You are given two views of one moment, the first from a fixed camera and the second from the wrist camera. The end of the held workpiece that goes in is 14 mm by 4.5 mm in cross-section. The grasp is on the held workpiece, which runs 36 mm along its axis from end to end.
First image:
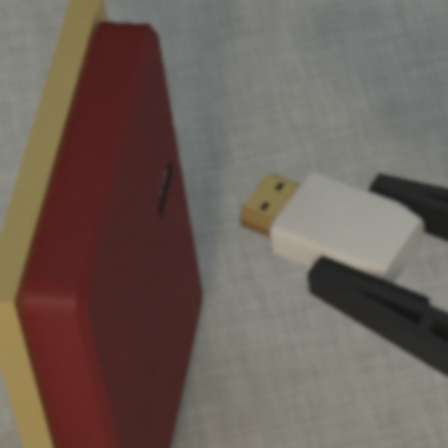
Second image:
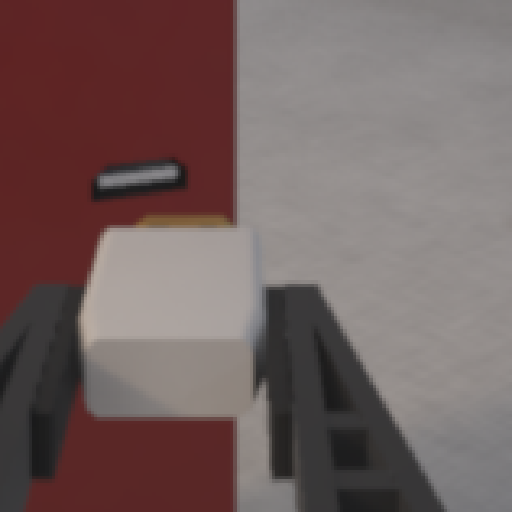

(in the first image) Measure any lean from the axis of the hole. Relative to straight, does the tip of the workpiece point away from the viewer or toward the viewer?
away
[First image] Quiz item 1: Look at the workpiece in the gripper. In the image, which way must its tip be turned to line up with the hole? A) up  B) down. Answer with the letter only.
B
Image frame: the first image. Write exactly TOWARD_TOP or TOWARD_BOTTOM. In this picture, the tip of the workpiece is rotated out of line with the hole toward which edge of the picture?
TOWARD_TOP
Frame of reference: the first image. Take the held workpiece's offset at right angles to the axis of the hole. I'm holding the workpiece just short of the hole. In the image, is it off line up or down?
down
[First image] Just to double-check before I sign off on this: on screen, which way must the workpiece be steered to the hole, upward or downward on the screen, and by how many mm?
Upward, 0.7 mm
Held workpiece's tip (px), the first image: [255, 196]
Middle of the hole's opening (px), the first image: [165, 187]
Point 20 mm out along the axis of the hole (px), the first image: [258, 193]
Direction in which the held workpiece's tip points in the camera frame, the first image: [-0.90, -0.35, 0.28]
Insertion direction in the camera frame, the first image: [-1.00, -0.06, 0.06]
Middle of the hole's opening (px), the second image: [140, 178]
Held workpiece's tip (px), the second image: [184, 234]
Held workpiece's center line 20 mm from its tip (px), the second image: [177, 304]
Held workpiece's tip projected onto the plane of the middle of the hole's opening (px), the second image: [140, 185]
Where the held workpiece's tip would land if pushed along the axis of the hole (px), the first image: [166, 190]
